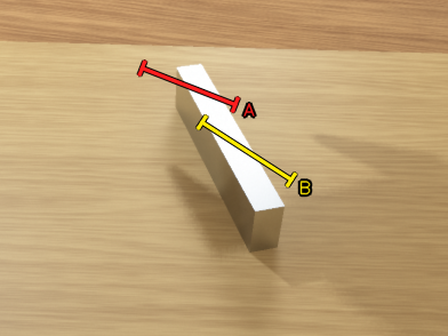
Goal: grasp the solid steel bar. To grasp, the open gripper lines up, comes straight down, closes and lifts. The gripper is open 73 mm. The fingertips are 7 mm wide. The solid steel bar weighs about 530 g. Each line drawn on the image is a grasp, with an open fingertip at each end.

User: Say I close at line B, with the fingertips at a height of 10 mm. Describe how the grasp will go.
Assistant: A finger hits the solid steel bar on the way in.
